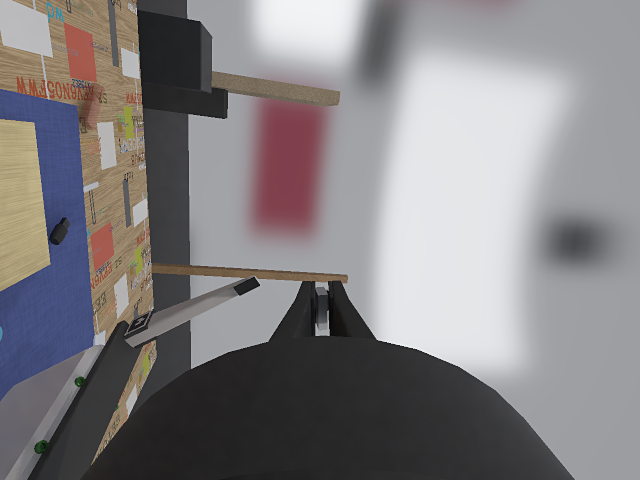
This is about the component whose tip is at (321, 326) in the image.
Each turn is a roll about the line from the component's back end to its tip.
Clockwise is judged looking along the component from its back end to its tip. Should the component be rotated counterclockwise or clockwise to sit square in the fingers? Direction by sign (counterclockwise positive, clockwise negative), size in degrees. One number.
-10
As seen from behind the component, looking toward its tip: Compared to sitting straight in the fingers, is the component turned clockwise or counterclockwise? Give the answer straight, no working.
counterclockwise
